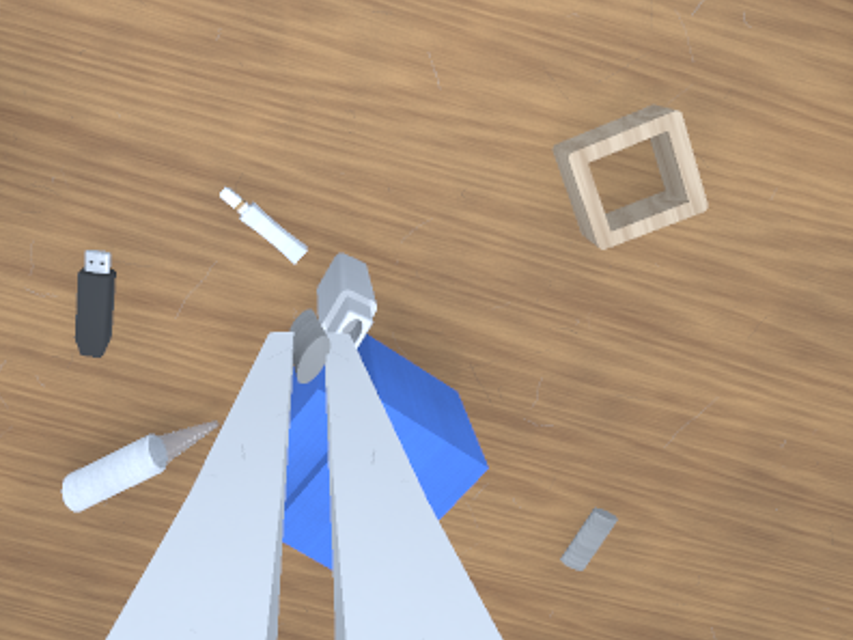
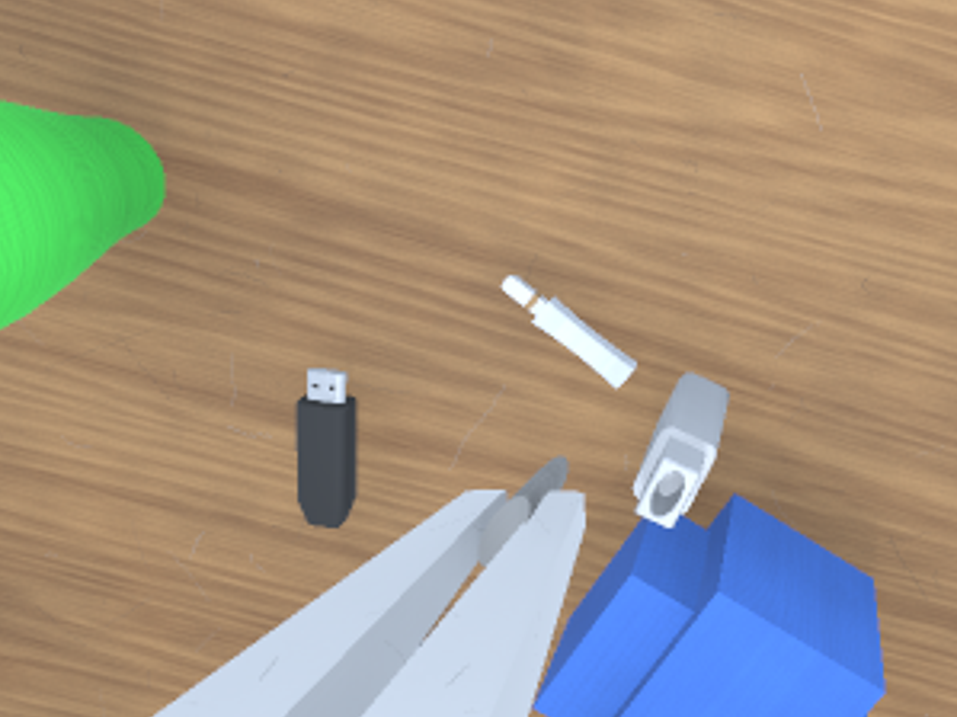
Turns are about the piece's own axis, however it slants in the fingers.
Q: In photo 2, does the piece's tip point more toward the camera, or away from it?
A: away
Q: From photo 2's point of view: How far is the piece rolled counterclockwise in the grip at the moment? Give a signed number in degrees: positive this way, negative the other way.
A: -31
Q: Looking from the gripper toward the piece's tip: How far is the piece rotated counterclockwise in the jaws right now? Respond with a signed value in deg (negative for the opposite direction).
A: -31
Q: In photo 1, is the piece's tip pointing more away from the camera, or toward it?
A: away
